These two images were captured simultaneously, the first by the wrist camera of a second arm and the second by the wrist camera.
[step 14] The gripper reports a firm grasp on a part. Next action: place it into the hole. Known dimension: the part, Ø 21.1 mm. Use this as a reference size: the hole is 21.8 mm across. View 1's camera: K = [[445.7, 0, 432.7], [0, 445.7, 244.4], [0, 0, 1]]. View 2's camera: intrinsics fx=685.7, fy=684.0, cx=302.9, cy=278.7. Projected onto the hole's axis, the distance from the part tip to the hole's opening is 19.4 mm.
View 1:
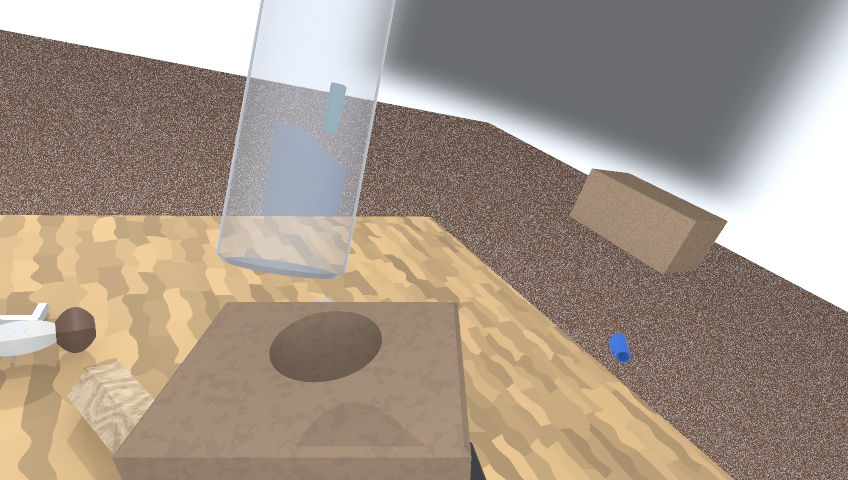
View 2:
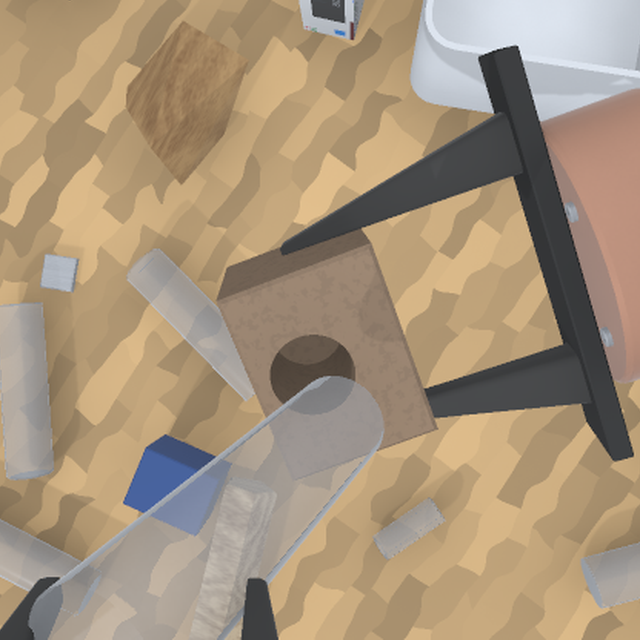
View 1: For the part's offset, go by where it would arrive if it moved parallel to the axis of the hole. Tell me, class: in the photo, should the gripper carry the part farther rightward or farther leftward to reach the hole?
It should carry it farther rightward.

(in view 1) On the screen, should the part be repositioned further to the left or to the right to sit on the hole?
It should be repositioned further to the right.

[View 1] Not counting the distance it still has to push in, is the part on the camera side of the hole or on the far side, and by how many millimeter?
On the camera side, 2.4 mm.

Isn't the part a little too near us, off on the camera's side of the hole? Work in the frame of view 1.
Yes

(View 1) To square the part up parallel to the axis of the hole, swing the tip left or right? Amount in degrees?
right, 18°

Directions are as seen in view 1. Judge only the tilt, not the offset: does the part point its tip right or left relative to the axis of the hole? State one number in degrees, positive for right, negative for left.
-18

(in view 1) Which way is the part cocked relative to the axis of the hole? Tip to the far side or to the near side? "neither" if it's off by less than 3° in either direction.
near side

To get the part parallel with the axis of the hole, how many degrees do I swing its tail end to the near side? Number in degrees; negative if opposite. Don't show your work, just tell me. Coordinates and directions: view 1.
21
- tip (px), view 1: (282, 267)
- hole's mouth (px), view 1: (326, 342)
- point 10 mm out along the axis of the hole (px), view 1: (321, 300)
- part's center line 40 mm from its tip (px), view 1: (324, 35)
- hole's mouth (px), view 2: (312, 375)
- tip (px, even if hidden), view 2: (341, 418)
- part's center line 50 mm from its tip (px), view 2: (225, 532)
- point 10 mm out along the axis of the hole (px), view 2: (314, 390)
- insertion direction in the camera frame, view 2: [-0.04, -0.24, 0.97]
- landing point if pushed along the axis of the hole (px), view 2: (334, 385)
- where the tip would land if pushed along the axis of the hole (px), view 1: (297, 356)

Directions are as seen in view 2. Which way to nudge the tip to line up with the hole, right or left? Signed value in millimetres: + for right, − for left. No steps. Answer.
-5.0

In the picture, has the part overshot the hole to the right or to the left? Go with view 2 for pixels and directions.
It has overshot to the right.
